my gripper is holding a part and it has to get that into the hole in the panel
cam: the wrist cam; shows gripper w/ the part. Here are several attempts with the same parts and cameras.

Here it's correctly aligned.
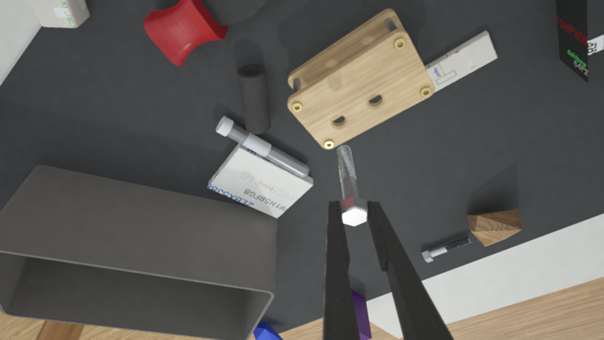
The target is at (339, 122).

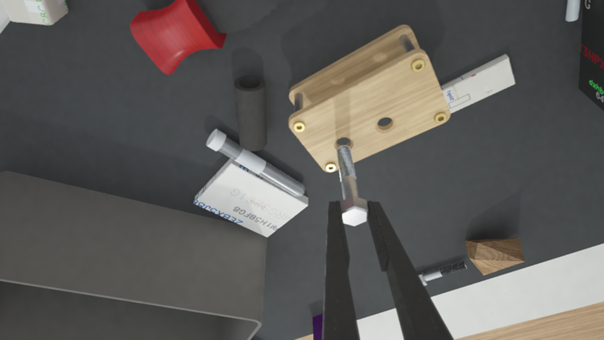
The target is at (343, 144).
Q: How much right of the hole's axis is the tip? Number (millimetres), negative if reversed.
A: -0.6
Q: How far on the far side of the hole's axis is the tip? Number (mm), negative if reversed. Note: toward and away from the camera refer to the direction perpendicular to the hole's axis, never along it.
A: 2.1
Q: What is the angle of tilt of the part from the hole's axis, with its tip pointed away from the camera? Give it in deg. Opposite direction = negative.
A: 0.0
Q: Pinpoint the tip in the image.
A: (343, 150)

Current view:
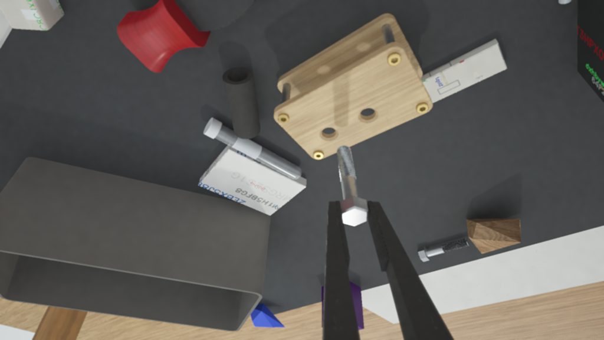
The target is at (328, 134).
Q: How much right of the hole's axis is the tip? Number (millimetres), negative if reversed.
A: 7.9
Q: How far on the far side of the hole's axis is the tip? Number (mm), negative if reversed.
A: 2.3
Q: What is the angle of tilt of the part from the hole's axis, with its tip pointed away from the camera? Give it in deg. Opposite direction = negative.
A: 5.2
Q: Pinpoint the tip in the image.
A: (343, 150)

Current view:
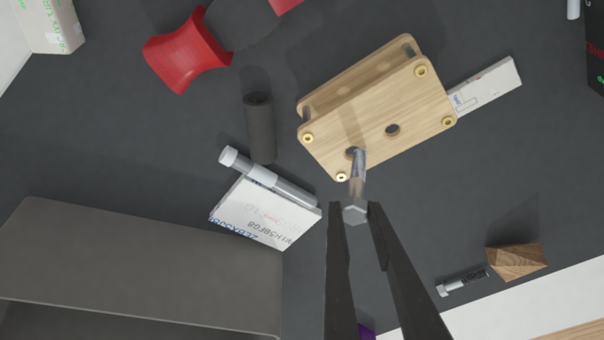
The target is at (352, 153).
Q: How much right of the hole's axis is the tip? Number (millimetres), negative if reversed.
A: 4.1
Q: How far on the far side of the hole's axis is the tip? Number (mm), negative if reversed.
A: -0.2
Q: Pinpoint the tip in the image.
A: (360, 153)

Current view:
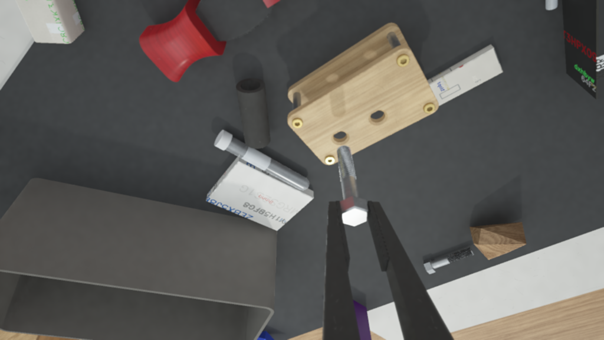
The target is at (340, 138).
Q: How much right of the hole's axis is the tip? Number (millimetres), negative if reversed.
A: 0.8
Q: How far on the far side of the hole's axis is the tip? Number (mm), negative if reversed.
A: -3.7
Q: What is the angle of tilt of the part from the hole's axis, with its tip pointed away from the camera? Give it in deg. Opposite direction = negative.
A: 0.0
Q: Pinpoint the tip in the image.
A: (343, 150)

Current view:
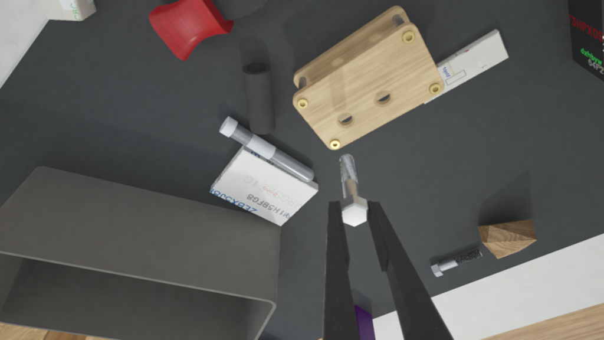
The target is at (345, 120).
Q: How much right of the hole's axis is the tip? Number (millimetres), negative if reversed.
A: -3.1
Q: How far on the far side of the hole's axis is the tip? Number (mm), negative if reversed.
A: 11.7
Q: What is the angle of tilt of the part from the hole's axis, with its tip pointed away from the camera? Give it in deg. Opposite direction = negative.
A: 5.8
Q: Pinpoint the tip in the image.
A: (346, 159)

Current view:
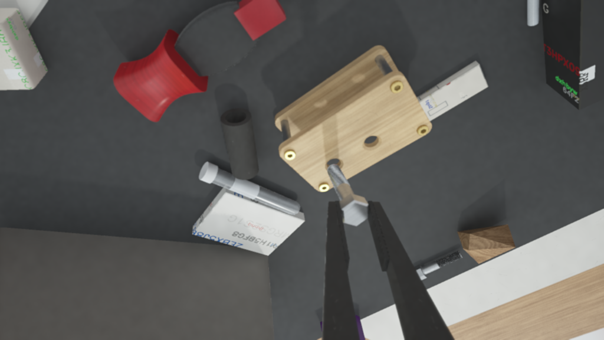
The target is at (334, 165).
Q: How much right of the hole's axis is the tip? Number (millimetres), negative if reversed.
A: -1.1
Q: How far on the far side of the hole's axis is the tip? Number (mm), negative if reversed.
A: 1.7
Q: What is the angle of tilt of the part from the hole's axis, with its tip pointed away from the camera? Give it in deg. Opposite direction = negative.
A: 17.8
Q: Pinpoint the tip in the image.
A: (333, 170)

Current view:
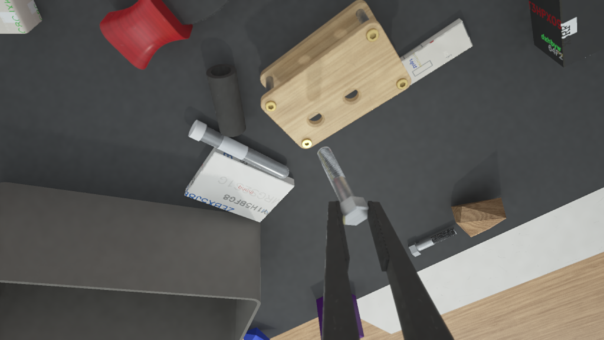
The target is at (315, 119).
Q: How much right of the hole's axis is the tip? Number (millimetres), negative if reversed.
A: 0.9
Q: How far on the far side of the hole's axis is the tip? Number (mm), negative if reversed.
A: 5.8
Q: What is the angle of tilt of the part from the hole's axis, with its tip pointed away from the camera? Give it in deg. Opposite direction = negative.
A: -2.2
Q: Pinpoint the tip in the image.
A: (323, 151)
